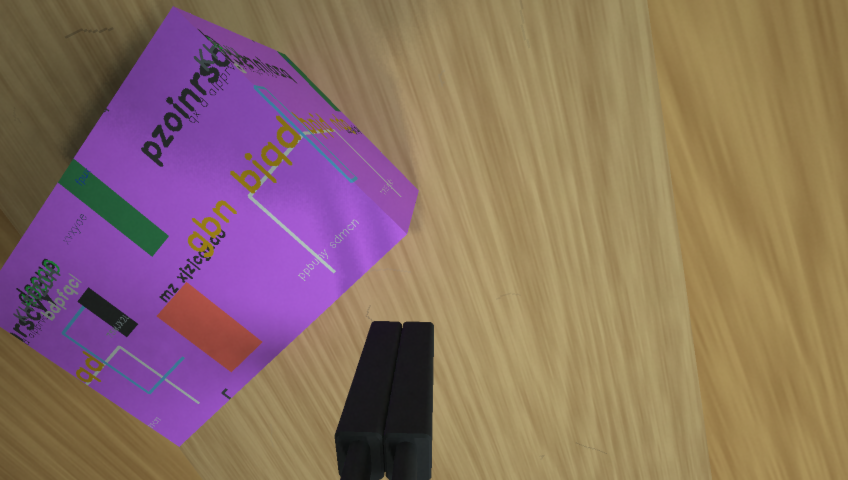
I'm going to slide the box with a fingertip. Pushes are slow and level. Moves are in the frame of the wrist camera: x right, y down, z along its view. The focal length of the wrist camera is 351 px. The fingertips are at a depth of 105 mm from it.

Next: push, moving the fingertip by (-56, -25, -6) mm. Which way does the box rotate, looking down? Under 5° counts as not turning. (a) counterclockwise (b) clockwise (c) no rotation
c
